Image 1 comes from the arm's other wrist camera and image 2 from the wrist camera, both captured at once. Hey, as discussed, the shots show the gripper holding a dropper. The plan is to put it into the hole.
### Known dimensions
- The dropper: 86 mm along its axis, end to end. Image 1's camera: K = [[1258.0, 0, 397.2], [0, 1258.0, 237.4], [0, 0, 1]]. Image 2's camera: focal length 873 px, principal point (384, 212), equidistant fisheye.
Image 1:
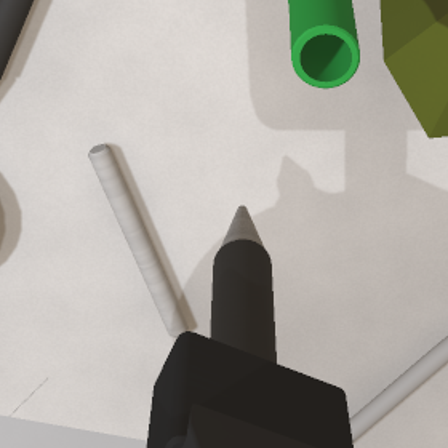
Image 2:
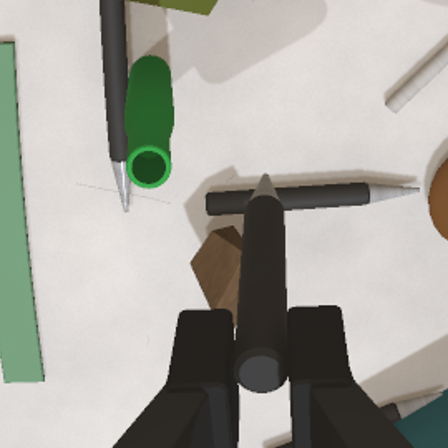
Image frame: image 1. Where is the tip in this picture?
(242, 209)
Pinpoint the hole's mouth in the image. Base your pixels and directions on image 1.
(325, 58)
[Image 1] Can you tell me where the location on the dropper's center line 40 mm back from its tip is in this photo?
(242, 316)
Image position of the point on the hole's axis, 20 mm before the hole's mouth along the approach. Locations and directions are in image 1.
(331, 111)
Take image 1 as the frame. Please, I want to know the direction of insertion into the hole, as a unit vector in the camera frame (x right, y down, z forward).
[-0.09, -0.54, 0.84]
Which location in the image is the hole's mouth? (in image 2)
(148, 167)
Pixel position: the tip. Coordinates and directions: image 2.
(265, 176)
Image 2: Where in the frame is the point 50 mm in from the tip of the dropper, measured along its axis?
(263, 269)
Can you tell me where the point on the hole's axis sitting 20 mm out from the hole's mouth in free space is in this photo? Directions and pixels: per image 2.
(148, 194)
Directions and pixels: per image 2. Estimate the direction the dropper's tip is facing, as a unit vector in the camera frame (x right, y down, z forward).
[-0.11, -0.41, 0.90]
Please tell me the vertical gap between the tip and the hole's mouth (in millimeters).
7.6 mm
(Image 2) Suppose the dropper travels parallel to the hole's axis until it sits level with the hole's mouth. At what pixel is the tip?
(262, 166)
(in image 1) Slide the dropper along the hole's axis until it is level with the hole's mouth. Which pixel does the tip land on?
(242, 188)
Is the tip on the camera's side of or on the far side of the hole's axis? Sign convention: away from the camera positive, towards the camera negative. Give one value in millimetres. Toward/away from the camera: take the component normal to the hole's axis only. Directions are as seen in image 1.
25.3
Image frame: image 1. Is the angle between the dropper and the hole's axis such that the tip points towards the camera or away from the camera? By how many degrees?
Away, 8.2°
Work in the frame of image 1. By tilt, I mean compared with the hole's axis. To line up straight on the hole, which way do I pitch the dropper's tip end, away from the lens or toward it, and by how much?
Toward the lens, 8.2°
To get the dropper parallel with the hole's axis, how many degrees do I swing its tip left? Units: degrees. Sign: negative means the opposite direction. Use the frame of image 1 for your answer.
-1.2
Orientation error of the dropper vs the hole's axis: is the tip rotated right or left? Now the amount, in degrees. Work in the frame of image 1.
Left, 1.2°
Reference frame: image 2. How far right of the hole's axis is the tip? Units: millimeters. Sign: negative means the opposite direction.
29.0
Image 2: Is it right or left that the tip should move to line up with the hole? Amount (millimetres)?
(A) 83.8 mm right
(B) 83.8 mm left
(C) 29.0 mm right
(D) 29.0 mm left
D
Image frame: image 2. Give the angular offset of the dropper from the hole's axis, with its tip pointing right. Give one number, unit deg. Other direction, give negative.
8.1
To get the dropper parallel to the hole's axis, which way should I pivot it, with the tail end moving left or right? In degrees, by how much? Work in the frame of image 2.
Right, 8.1°
